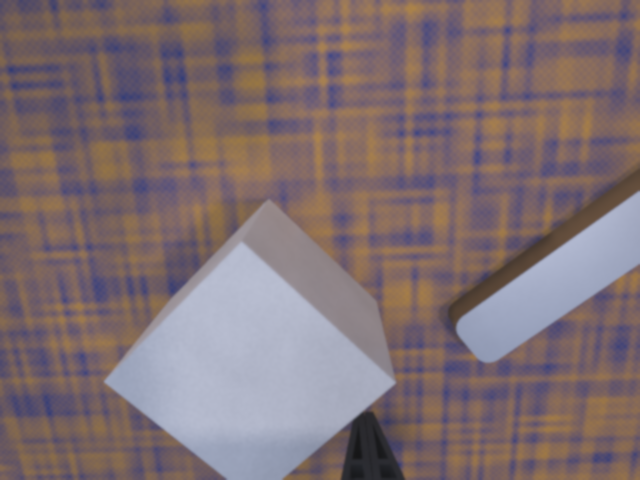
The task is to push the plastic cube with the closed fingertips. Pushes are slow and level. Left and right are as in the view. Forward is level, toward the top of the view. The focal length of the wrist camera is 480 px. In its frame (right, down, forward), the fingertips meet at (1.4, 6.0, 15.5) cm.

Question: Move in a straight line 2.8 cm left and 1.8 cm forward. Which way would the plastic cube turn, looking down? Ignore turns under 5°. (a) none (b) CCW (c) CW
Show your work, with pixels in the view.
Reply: The push goes from (363, 427) to (274, 376).
In the view, it goes mostly left.
The center of mass is at (262, 334). Projected to the push's height, it's at (268, 314).
The push's line passes below the center of mass.
Pushing left, below the center of mass, turns it clockwise.
Answer: c

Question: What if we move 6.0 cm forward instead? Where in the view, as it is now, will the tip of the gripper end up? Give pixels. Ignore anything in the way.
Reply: (369, 250)

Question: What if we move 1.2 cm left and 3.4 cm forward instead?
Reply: (327, 330)
